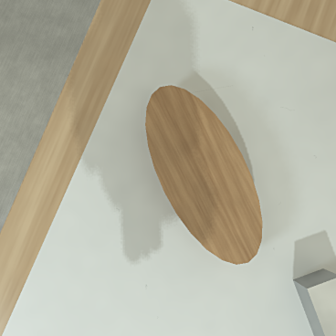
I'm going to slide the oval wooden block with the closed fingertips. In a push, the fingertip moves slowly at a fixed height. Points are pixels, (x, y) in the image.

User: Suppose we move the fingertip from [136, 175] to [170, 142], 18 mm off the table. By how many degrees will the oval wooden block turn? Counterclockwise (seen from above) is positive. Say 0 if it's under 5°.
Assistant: -25
